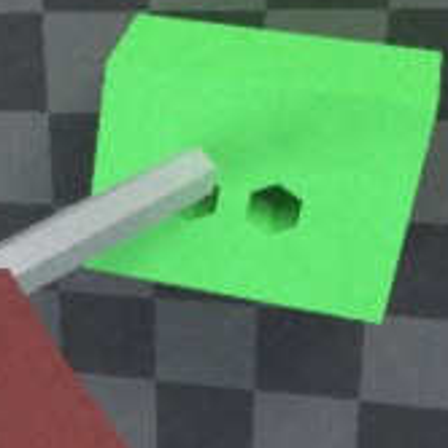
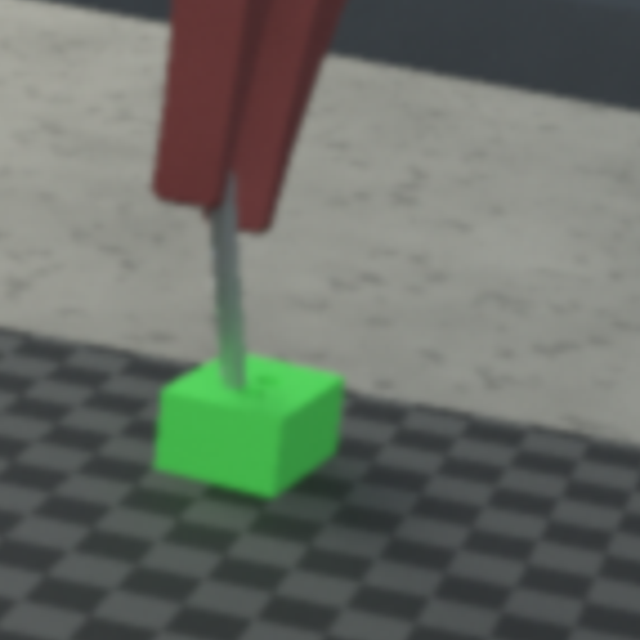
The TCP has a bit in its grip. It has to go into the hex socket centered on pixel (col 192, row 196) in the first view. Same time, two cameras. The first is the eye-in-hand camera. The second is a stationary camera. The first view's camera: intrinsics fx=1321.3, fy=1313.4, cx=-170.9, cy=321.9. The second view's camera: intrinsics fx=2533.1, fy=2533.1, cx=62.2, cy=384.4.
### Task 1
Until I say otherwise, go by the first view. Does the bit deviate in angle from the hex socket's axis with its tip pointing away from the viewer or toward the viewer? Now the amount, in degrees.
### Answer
9° toward
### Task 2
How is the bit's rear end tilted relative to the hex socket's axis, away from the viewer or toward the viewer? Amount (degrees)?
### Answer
9° away
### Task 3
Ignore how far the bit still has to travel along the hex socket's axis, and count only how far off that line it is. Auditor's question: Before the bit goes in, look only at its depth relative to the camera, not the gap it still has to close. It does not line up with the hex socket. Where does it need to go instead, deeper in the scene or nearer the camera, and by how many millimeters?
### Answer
Deeper in the scene, 3.8 mm
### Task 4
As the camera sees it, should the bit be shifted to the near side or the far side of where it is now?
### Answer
the far side
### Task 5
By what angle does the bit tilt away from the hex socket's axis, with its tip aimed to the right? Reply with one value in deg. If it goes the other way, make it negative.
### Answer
26
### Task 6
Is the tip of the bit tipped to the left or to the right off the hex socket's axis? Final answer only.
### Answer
Right
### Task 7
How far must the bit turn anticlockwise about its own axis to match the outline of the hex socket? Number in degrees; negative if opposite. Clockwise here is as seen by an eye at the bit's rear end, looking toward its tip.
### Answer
0
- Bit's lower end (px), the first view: [197, 170]
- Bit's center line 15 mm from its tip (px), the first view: [109, 217]
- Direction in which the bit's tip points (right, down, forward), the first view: [0.76, -0.39, 0.52]
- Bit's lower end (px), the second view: [234, 381]
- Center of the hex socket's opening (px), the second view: [250, 391]
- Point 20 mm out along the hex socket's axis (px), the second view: [260, 297]
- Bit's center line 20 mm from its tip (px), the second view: [228, 309]
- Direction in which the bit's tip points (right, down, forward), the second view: [0.10, 0.72, 0.69]
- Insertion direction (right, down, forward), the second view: [-0.08, 0.95, 0.32]
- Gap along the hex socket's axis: 1.2 mm
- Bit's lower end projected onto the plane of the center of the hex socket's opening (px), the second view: [233, 387]
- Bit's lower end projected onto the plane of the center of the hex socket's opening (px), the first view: [199, 165]
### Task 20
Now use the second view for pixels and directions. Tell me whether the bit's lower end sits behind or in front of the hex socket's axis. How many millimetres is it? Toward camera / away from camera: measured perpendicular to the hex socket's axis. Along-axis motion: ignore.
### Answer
1.7 mm behind
